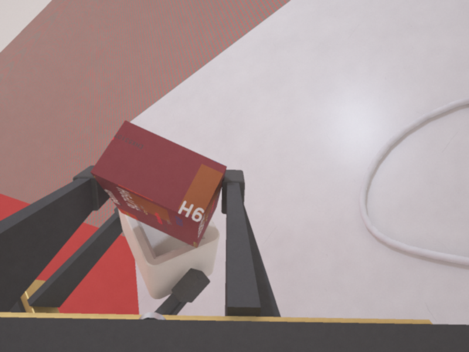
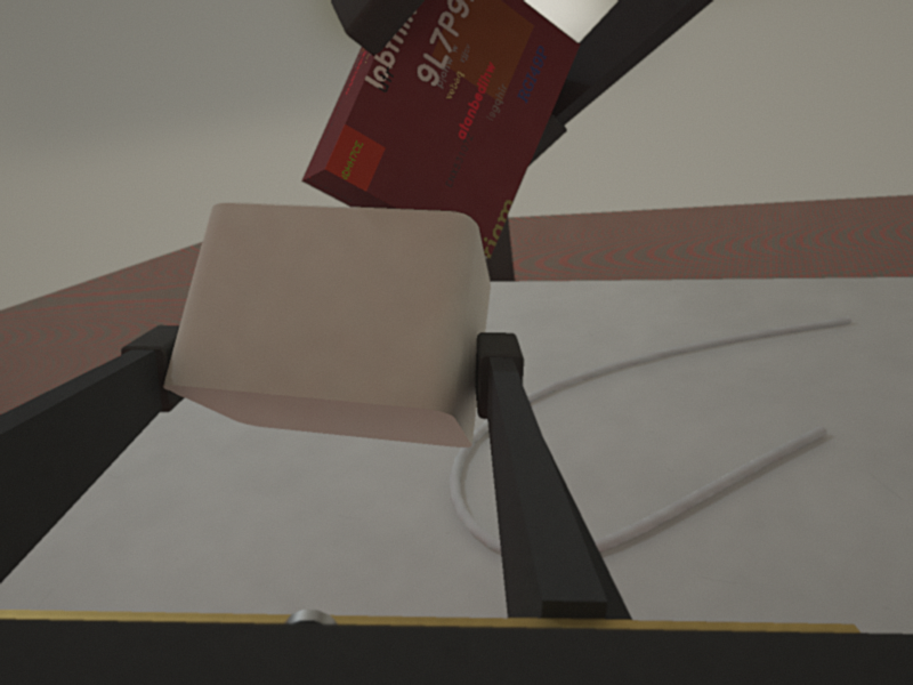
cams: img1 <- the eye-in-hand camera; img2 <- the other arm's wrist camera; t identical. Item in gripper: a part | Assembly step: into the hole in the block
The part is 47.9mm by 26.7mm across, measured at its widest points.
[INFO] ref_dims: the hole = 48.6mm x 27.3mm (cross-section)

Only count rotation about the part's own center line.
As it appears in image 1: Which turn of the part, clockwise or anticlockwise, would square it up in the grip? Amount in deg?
Anticlockwise, 23°

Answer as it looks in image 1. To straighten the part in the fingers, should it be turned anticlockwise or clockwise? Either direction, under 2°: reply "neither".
Anticlockwise
